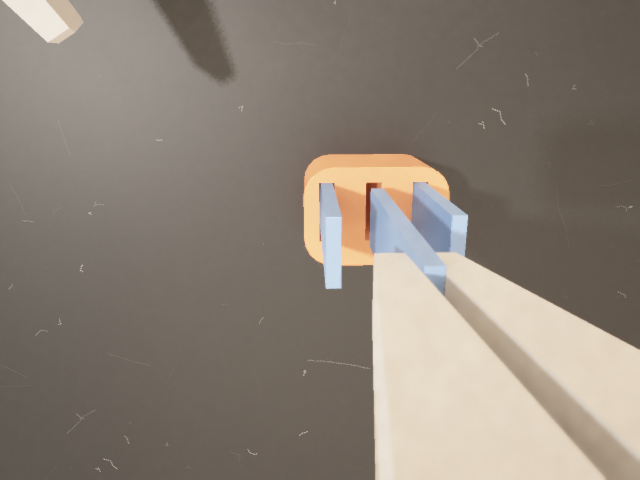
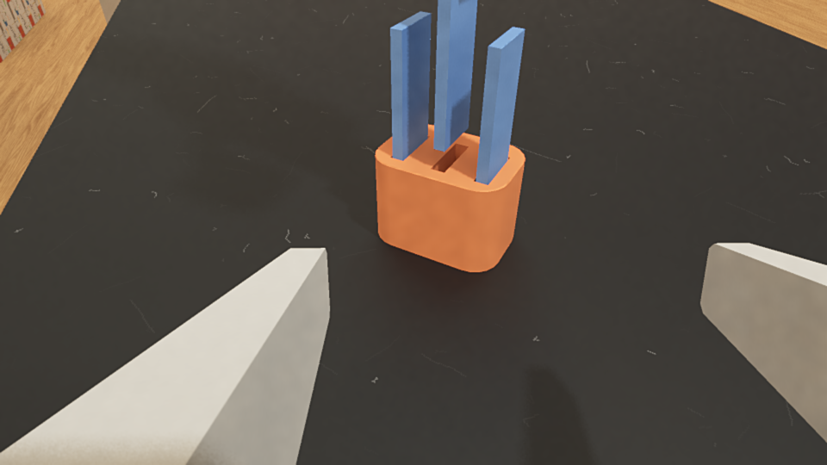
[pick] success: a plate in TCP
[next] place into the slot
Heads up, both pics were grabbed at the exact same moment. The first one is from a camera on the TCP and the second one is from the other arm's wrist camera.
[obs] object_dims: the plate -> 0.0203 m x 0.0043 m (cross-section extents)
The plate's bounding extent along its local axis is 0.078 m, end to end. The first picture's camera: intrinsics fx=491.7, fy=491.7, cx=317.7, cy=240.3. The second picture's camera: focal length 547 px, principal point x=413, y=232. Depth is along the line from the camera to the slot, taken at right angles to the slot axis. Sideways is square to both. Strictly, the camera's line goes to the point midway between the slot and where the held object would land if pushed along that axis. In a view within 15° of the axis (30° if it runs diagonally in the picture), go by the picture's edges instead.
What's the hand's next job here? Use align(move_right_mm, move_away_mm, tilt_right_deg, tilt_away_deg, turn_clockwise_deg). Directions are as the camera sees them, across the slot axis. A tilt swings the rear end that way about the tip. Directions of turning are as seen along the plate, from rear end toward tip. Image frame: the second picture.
align(0.0, -0.1, 0, 0, 0)
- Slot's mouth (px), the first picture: x=373, y=211
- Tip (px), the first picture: x=376, y=217
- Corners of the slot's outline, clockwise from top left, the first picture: x=366, y=182, x=381, y=182, x=379, y=240, x=364, y=240
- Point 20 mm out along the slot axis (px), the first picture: x=381, y=226
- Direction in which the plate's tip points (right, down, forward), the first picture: [-0.03, -0.29, 0.96]
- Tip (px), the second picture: x=451, y=138
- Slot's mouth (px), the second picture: x=450, y=157
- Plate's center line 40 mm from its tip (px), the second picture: x=457, y=25
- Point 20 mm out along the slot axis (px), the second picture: x=453, y=107
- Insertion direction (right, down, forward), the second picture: [-0.01, 0.79, 0.62]
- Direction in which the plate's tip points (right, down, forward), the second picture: [0.00, 0.79, 0.62]
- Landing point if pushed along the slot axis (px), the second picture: x=450, y=157
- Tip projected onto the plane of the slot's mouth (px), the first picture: x=373, y=212
